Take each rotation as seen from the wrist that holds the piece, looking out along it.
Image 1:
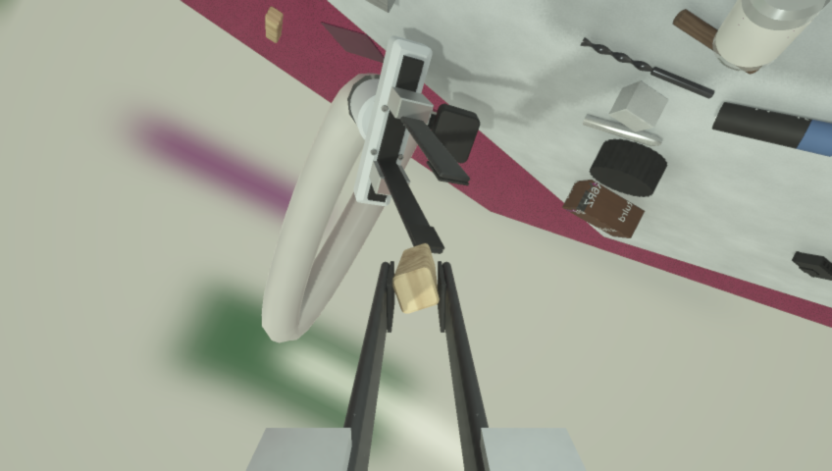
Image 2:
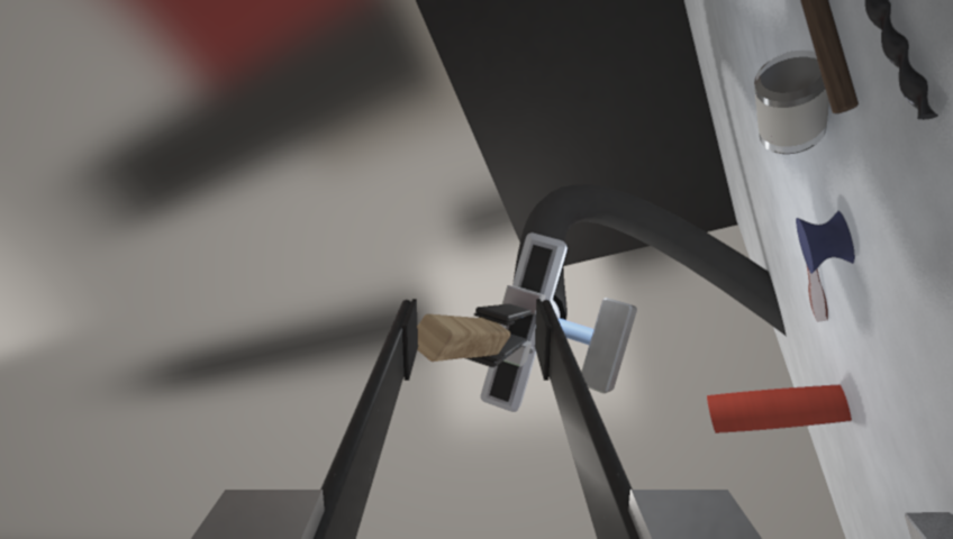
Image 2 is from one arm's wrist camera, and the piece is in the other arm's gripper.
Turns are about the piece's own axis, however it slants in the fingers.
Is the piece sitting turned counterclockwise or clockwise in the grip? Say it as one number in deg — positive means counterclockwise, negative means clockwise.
18

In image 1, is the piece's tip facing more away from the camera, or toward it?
Away

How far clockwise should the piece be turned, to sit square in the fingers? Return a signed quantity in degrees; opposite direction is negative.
18
